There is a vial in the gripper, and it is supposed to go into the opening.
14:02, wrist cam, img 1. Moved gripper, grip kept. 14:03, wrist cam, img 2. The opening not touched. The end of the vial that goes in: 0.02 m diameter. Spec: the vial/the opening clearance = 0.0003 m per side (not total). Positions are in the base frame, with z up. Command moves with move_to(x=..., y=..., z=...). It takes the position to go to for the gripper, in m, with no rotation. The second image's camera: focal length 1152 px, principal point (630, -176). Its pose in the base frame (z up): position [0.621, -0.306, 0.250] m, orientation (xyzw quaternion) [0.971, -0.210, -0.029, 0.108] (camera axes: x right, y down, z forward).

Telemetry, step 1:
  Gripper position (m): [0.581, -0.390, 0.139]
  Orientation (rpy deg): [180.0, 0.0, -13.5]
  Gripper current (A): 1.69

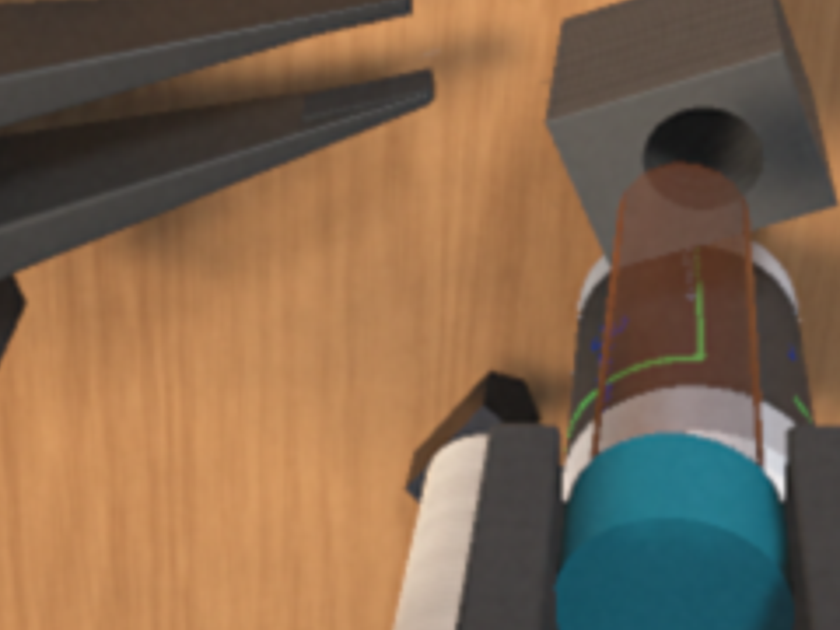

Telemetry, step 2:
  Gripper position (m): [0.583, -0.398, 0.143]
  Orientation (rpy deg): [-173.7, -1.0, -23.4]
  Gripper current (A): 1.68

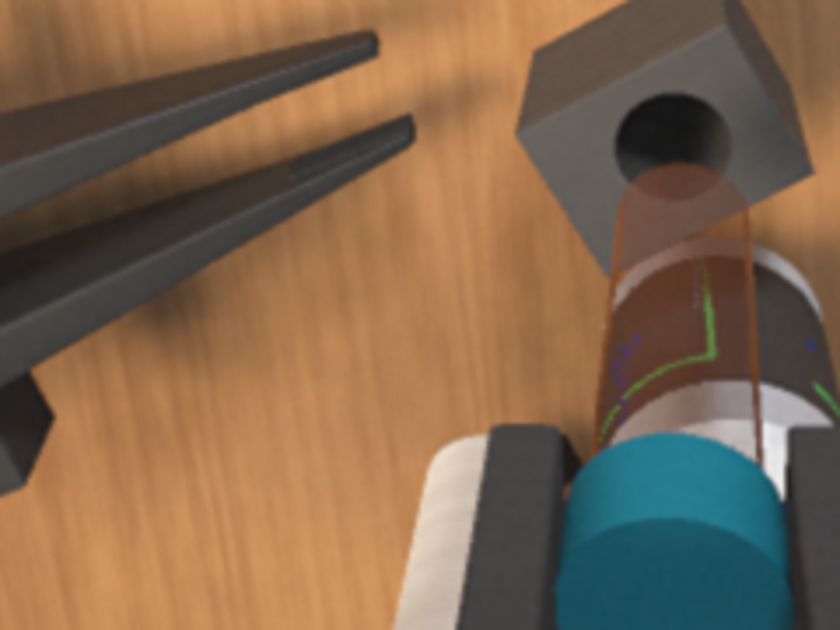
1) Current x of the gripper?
0.583
